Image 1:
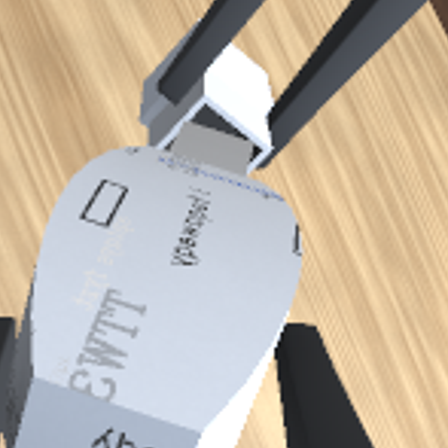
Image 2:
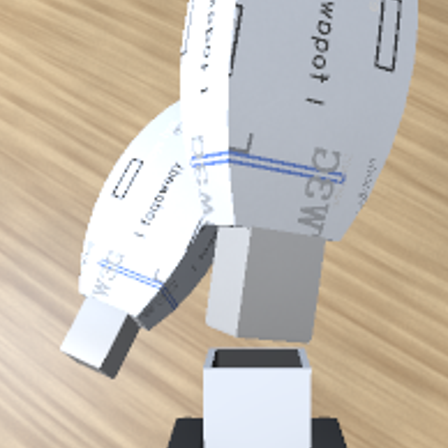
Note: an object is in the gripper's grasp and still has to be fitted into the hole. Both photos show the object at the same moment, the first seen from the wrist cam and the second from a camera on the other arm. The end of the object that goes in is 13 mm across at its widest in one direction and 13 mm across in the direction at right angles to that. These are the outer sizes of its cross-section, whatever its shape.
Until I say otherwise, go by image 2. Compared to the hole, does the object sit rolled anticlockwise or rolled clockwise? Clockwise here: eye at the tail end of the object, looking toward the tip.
anticlockwise
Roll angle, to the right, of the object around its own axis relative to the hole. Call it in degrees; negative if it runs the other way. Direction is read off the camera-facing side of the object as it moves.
25
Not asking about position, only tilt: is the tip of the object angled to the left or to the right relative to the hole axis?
left
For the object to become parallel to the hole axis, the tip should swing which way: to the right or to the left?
right
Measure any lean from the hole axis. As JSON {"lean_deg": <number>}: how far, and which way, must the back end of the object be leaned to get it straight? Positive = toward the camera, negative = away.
{"lean_deg": 4}
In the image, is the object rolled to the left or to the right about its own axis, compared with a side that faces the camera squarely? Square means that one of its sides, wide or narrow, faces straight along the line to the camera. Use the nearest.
right
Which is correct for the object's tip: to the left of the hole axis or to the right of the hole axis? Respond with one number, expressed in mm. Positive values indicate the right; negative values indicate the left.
0.0
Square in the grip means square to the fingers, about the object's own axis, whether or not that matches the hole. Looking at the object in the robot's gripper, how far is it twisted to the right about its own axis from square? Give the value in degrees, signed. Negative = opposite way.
-14
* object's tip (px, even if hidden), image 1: (209, 162)
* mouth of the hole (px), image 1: (209, 154)
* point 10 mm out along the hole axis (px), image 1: (210, 176)
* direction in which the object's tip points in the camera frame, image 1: [0.19, -0.28, 0.94]
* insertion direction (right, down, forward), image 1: [0.04, -0.32, 0.95]
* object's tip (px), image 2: (256, 334)
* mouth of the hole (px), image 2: (256, 357)
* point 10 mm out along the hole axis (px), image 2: (256, 296)
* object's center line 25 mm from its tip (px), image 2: (277, 181)
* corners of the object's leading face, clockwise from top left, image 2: (207, 325), (273, 331), (308, 343), (237, 337)
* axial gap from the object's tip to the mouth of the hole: 3.8 mm
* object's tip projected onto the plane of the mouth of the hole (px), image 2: (256, 357)
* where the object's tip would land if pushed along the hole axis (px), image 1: (208, 154)
